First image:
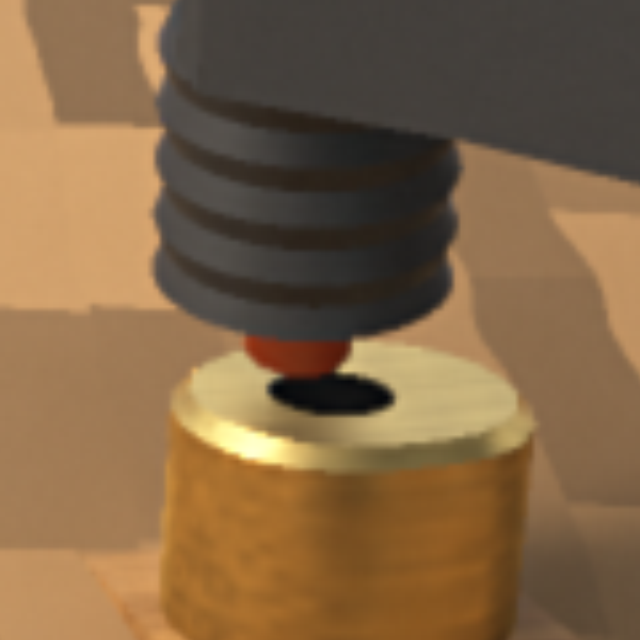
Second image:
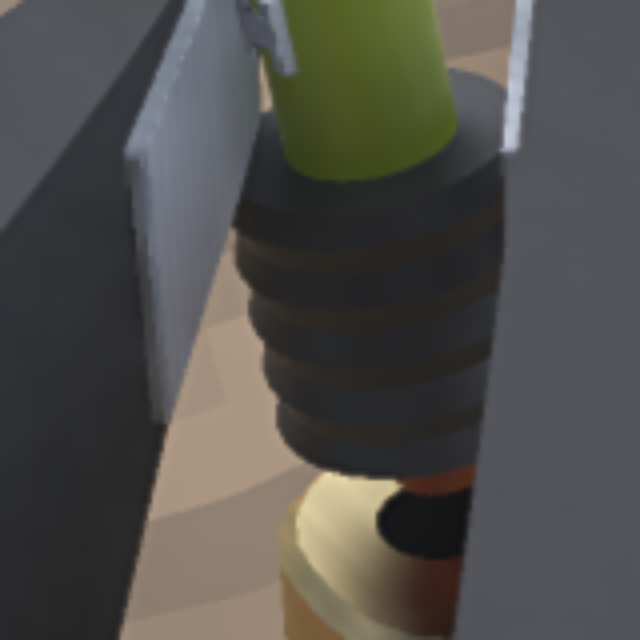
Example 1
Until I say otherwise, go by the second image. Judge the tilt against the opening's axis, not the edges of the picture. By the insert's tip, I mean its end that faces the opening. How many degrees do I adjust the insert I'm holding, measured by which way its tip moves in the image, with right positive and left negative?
-9°

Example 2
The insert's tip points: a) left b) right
b

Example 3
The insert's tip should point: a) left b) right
a

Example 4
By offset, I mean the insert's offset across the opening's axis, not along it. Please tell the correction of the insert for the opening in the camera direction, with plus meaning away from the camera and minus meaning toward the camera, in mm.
-2.1 mm
